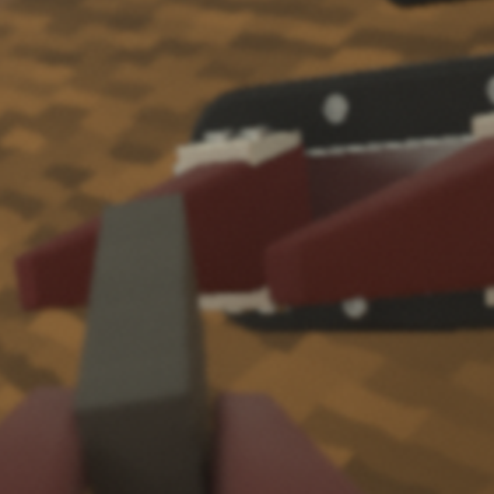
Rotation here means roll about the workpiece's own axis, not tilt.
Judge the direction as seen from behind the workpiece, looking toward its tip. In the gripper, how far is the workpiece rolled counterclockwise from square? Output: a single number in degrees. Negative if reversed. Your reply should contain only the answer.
11
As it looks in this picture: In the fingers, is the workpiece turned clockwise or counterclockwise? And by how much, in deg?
11 degrees counterclockwise
